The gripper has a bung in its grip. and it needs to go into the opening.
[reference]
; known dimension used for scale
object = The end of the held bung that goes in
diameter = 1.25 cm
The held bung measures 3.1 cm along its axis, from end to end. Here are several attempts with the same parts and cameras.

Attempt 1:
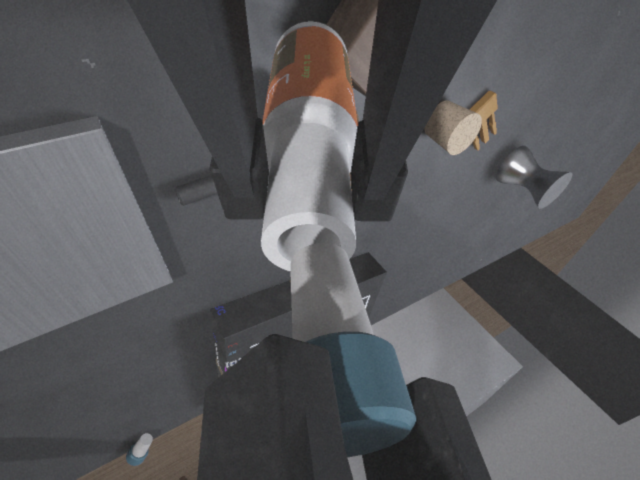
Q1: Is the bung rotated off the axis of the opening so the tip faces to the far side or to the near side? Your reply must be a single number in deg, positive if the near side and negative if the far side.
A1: -4
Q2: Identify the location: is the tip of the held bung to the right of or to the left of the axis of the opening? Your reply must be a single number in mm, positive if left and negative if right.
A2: -2.1
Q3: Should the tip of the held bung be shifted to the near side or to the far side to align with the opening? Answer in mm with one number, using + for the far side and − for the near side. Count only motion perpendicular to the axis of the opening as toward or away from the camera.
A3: 3.9

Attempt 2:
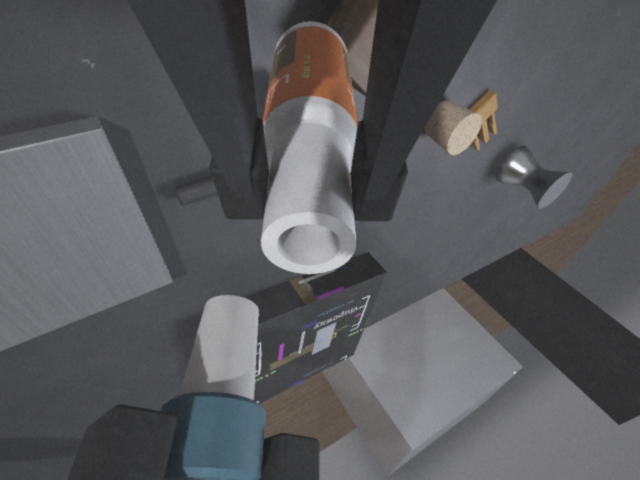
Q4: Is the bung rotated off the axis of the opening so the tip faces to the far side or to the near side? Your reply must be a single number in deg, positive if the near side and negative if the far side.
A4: 0
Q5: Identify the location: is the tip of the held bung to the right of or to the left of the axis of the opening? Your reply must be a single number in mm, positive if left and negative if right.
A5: 14.7
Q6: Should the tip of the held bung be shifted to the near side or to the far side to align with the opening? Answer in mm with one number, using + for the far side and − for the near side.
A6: -10.9

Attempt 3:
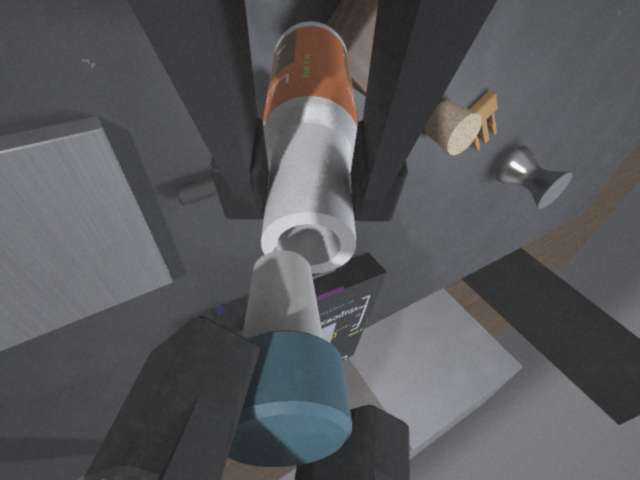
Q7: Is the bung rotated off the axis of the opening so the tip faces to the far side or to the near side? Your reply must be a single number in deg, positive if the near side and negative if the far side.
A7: -11
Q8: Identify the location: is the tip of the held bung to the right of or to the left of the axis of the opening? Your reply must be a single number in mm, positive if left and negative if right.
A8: 5.1
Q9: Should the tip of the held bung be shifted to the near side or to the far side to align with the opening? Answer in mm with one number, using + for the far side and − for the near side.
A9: 1.7

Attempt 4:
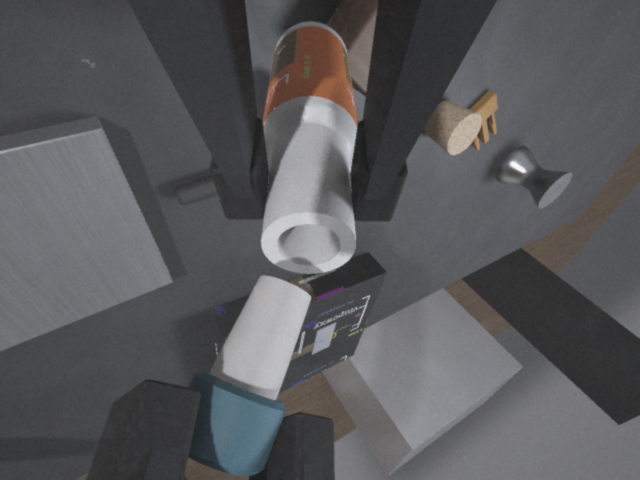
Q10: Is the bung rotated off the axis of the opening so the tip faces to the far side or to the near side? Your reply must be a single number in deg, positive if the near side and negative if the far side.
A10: 19
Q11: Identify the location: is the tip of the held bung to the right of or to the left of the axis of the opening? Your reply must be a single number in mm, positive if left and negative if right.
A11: 4.4
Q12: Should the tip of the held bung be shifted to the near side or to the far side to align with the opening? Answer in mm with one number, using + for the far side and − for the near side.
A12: -2.3

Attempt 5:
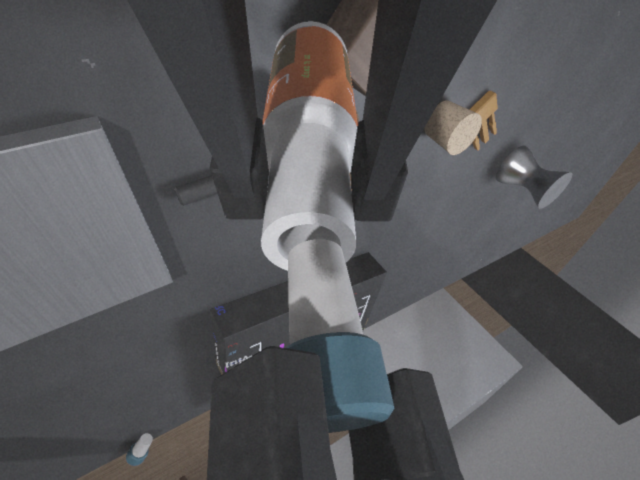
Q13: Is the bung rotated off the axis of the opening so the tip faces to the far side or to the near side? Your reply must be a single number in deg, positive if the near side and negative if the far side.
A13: 4
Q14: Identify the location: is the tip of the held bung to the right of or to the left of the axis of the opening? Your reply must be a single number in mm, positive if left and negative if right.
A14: -1.3
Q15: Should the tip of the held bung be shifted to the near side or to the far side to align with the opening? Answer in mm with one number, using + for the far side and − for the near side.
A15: 1.5

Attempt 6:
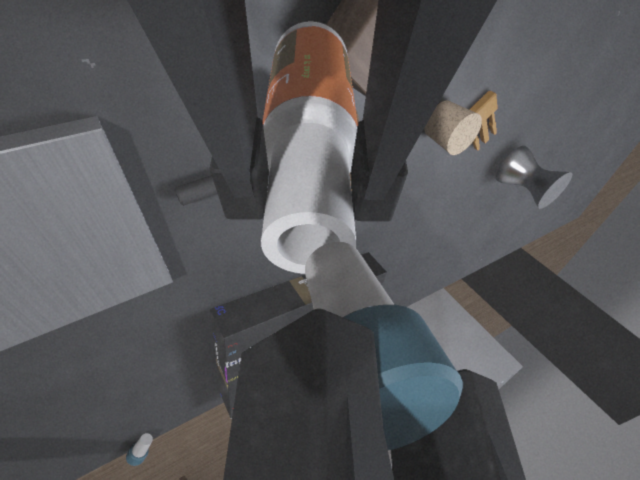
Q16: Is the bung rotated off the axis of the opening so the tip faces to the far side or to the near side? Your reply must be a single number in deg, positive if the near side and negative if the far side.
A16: -15
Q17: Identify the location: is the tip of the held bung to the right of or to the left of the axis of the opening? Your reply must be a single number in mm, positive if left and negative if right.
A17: -4.8
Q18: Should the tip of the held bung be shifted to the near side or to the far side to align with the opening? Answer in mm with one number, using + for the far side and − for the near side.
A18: 3.1

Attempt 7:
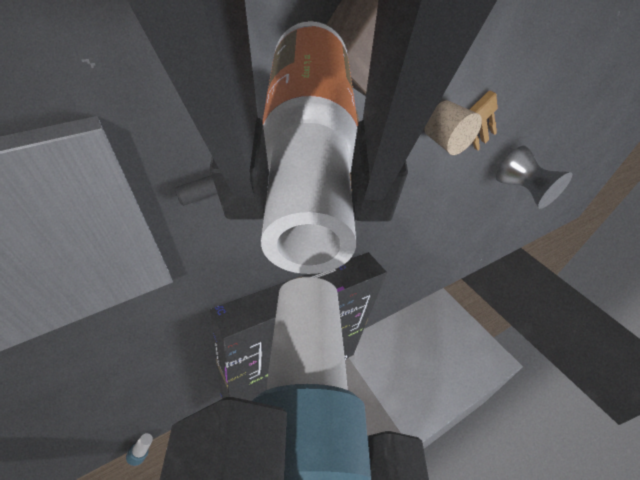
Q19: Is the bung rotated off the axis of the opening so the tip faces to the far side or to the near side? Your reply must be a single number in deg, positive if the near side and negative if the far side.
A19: 0
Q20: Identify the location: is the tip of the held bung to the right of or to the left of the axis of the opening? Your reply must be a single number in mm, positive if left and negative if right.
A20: 0.0
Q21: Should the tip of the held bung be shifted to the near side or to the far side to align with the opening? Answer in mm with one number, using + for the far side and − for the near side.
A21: 0.0

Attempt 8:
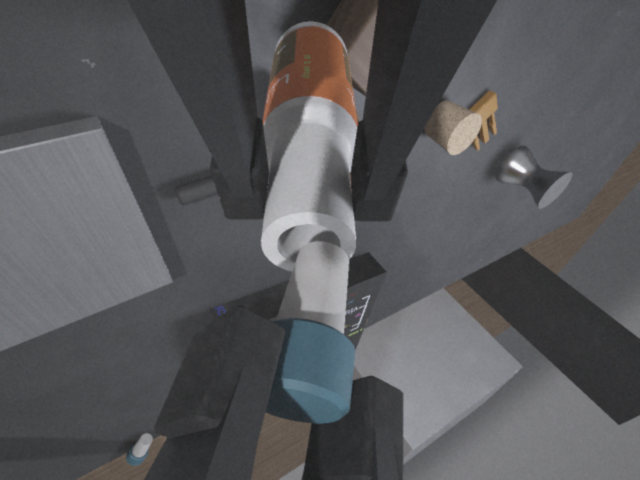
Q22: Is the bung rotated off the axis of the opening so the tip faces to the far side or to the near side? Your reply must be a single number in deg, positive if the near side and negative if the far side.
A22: -2
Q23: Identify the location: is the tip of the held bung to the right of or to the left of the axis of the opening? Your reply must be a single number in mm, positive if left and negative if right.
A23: -3.1
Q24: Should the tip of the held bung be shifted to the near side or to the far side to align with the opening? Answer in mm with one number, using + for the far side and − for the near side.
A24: -3.0
